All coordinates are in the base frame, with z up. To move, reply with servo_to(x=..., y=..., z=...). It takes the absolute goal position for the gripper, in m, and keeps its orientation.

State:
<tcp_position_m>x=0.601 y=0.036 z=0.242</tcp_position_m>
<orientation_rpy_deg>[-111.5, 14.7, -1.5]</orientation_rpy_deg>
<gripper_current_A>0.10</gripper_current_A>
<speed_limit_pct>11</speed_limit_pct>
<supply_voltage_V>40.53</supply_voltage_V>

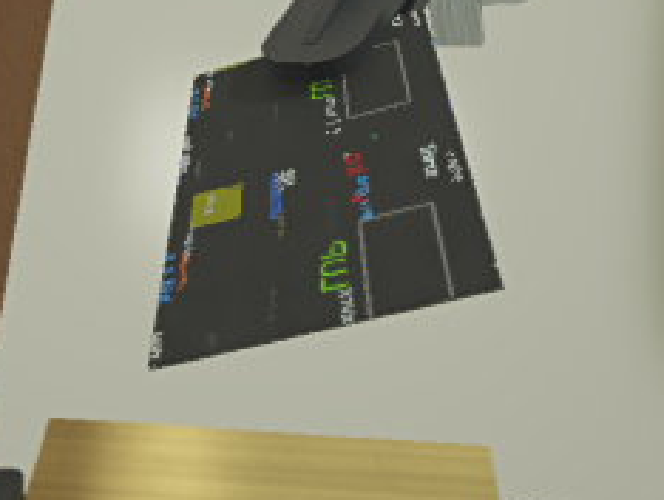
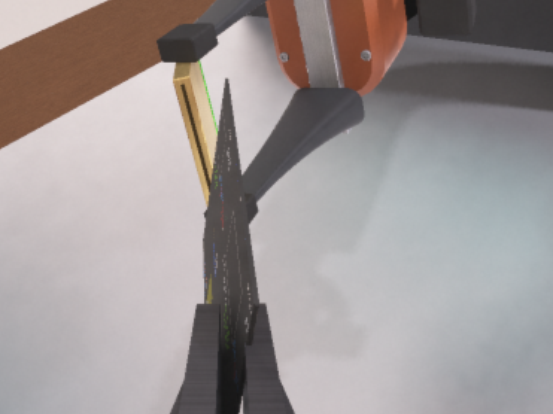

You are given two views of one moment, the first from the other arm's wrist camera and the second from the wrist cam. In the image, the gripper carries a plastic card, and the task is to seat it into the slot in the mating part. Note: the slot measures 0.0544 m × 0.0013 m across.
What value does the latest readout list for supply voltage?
40.53 V

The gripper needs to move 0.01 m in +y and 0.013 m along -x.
servo_to(x=0.588, y=0.046, z=0.242)
